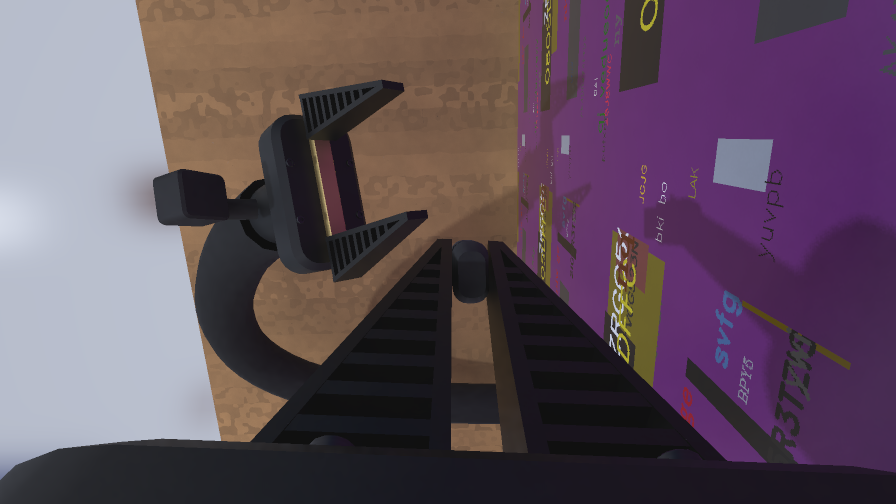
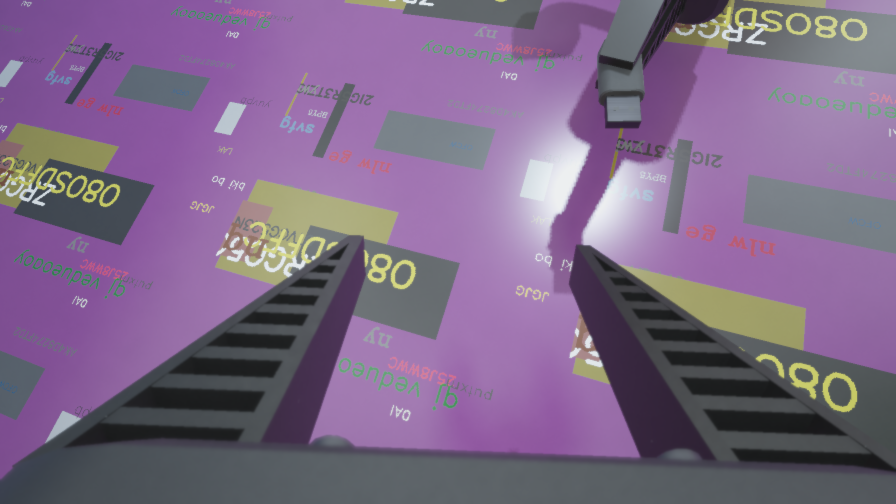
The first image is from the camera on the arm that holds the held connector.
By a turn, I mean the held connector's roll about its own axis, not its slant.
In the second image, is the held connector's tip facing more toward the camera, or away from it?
Toward
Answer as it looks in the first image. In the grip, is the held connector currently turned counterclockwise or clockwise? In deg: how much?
Counterclockwise, 4.1 deg
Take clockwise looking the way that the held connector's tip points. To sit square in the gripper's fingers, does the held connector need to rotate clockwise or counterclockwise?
Clockwise
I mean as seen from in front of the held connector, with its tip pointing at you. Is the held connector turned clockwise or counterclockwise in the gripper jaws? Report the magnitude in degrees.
Clockwise, 4.1 deg
